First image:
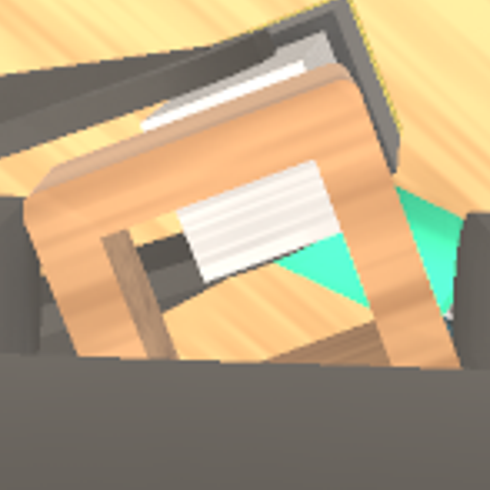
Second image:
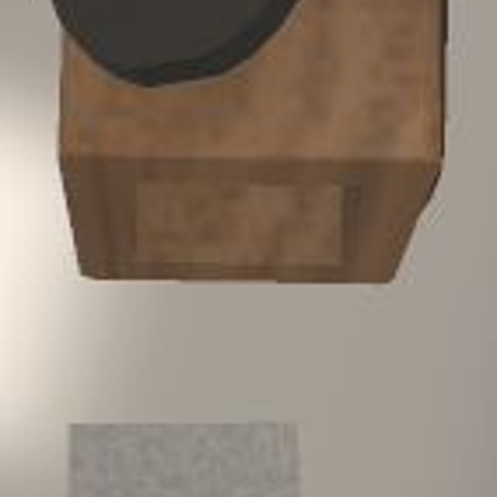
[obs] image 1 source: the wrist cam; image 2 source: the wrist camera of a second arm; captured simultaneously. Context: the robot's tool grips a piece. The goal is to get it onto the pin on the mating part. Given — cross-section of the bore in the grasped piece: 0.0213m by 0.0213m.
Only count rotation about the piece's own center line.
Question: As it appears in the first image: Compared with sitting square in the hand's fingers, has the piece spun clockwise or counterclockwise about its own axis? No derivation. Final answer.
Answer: Counterclockwise
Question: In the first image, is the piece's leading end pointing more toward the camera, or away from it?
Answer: Away
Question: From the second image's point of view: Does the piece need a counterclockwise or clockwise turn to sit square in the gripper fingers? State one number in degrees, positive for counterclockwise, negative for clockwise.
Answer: 22
